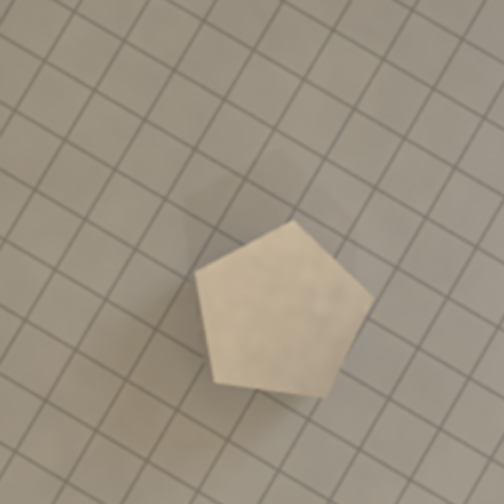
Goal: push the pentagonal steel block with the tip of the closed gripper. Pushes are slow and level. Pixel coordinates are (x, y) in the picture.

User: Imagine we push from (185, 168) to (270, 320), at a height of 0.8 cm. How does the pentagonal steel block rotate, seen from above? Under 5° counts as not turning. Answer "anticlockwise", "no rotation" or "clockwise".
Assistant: no rotation
